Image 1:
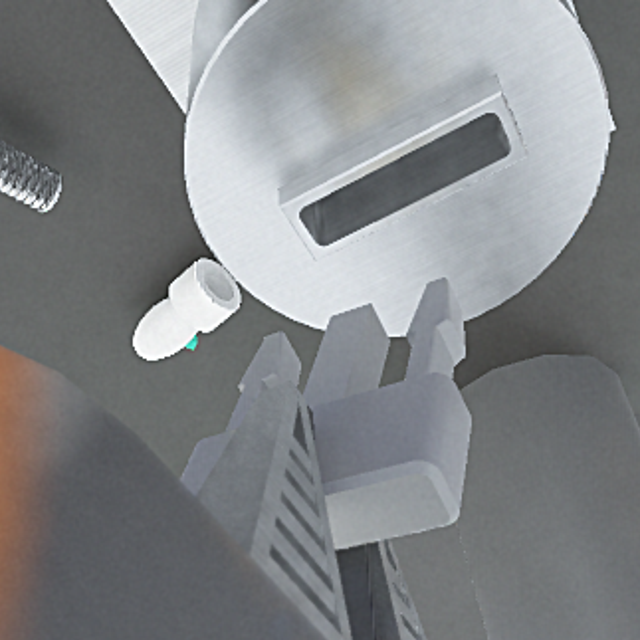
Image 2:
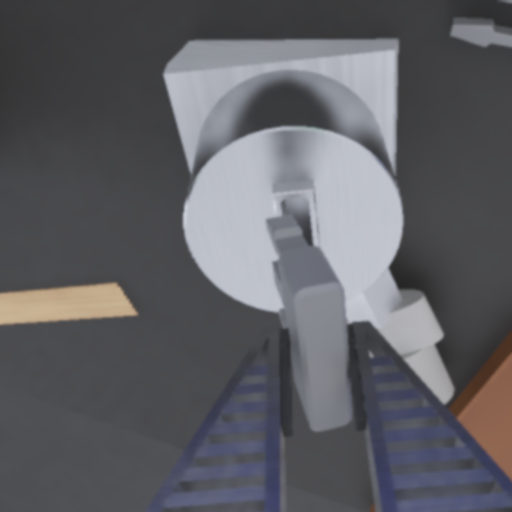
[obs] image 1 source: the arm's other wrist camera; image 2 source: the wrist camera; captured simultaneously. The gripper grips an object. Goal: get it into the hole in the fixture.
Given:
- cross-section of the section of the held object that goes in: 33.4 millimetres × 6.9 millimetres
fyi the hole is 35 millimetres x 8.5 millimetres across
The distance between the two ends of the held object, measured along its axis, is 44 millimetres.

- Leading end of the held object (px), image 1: [361, 326]
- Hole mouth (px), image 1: [403, 182]
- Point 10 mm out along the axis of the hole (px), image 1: [410, 216]
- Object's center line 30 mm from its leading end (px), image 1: [322, 453]
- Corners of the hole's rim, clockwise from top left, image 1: [294, 211], [495, 108], [514, 153], [319, 249]
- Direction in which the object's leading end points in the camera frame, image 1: [0.19, -0.65, 0.73]
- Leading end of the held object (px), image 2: [285, 269]
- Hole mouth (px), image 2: [300, 247]
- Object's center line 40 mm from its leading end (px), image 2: [322, 355]
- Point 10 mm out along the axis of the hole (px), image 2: [301, 266]
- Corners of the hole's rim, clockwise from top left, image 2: [279, 199], [308, 196], [318, 288], [293, 290]
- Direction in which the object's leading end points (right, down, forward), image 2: [-0.25, -0.57, 0.78]
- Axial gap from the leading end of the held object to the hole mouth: 25 mm
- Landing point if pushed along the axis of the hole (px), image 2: [284, 216]
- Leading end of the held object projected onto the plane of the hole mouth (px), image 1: [348, 232]

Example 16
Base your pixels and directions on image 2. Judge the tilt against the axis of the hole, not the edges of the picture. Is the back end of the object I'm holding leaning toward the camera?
Yes.

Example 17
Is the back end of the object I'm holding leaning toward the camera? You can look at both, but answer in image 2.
Yes.

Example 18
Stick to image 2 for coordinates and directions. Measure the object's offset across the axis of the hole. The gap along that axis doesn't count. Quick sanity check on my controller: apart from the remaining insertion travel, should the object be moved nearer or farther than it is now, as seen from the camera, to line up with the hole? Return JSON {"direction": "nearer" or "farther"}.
{"direction": "farther"}

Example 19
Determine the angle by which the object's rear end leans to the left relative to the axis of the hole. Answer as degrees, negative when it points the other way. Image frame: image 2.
-11

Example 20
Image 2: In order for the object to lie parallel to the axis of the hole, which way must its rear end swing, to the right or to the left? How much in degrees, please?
Left, 11°

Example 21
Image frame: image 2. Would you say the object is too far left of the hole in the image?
Yes

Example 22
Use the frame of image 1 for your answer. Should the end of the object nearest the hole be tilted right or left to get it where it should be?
left

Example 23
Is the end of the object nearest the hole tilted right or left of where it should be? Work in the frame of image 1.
right
